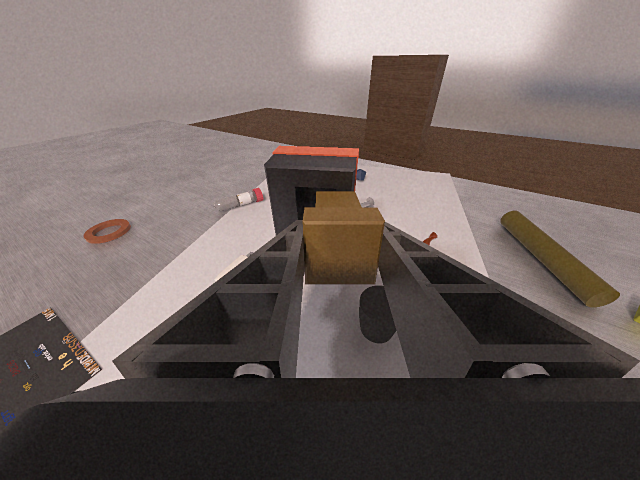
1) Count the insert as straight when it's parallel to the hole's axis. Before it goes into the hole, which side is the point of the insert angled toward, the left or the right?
It's angled toward the left.

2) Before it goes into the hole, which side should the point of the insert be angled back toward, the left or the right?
It should be angled back toward the right.

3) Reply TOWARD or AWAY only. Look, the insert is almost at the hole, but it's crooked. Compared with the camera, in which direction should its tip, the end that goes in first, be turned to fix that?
TOWARD

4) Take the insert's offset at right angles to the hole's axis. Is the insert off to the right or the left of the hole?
It's off to the right.

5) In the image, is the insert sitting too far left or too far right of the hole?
Right

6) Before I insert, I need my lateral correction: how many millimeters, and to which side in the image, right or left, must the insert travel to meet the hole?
12 mm, left

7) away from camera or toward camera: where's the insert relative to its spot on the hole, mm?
toward camera, 4 mm
